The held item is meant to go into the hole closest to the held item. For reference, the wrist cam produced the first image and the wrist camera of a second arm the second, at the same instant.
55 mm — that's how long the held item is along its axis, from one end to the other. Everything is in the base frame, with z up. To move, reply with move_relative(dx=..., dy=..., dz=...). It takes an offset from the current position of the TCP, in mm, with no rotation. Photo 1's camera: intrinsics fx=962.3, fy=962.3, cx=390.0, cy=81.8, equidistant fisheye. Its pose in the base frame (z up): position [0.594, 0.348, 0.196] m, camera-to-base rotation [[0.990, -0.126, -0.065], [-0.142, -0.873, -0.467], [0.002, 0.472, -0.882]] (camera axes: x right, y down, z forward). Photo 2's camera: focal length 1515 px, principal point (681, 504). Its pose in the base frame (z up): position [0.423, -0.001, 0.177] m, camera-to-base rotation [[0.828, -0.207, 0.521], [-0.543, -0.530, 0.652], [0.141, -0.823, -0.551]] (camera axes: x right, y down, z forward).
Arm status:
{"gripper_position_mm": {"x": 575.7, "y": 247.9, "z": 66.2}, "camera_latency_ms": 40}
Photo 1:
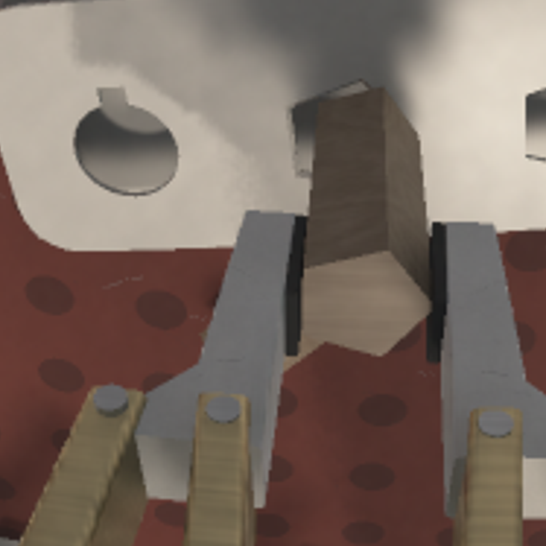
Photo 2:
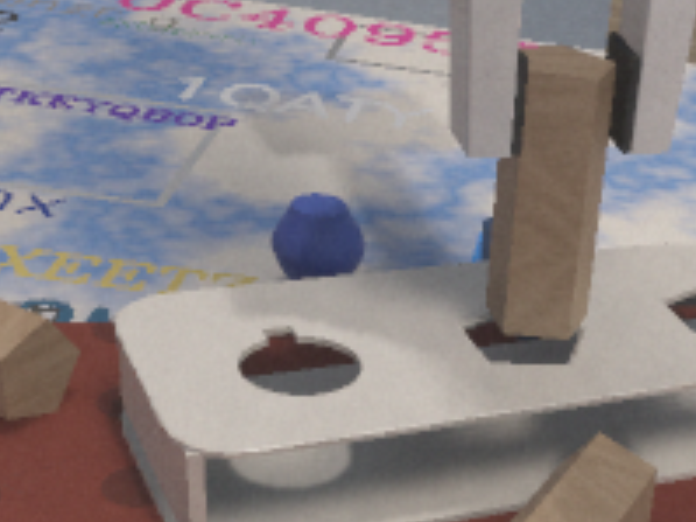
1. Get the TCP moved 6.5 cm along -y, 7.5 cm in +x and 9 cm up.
move_relative(dx=75.0, dy=-65.0, dz=90.0)
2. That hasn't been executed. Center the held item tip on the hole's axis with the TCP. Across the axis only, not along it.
move_relative(dx=-4.0, dy=-2.3, dz=0.0)
